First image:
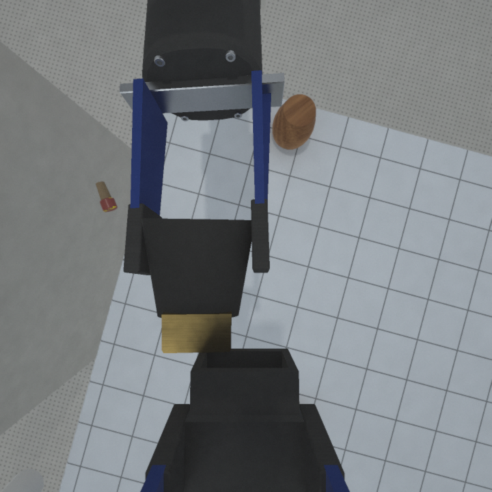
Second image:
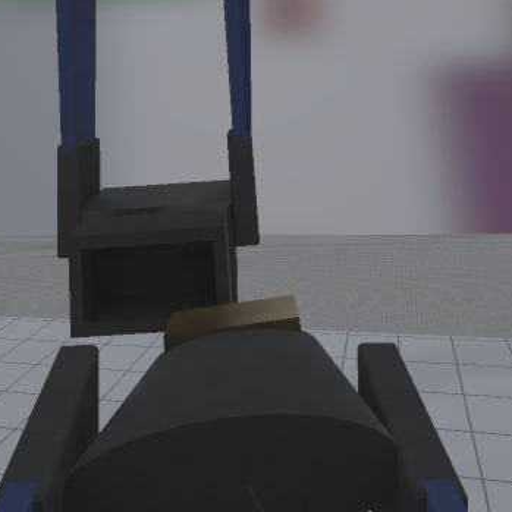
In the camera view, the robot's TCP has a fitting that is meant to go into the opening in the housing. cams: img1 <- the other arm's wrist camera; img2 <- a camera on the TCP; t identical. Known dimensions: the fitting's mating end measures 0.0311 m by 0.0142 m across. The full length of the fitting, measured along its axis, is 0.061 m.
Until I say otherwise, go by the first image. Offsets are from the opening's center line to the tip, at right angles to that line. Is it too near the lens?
No

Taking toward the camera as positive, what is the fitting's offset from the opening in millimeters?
-15 mm

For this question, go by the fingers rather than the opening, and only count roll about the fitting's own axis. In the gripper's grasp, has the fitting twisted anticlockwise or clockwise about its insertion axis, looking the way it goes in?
Anticlockwise

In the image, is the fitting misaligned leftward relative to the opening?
Yes

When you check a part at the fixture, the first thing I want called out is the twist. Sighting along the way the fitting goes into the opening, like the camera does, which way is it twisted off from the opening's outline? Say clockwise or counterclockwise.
counterclockwise

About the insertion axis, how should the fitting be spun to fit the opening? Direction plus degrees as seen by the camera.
CW 4°

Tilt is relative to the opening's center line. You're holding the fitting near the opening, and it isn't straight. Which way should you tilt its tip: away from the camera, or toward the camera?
toward
